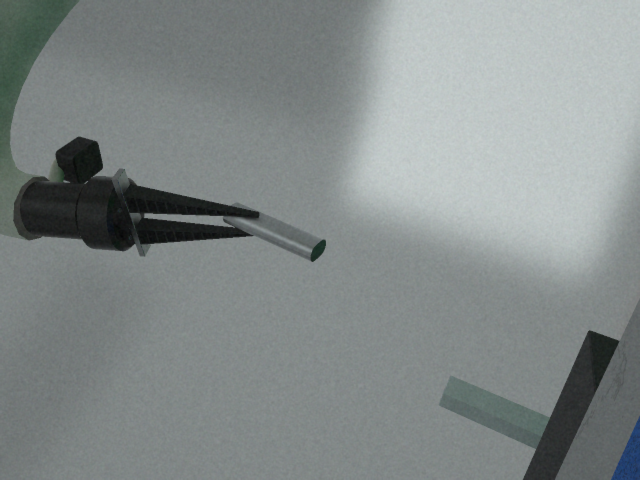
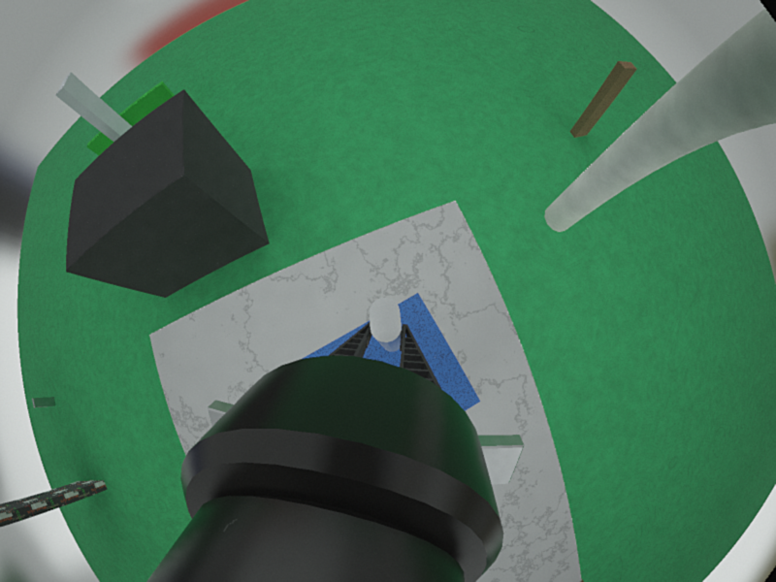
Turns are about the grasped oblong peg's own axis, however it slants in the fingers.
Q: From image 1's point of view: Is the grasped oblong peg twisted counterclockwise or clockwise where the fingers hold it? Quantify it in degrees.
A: 10° clockwise
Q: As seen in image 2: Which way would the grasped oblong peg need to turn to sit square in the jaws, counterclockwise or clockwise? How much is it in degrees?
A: 10° clockwise
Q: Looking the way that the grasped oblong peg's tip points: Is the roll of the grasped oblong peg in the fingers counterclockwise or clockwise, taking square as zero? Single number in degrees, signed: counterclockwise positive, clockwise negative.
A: 10
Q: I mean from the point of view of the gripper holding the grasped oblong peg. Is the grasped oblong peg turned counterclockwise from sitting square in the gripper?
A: yes
